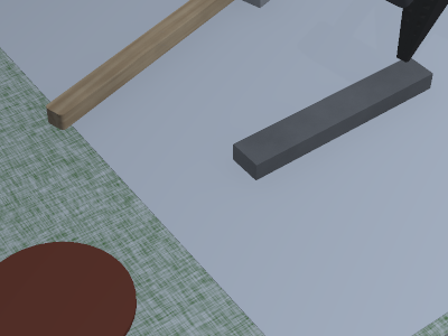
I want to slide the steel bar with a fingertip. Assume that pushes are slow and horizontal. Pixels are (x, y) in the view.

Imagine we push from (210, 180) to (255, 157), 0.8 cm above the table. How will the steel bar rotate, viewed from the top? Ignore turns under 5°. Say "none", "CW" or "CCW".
none
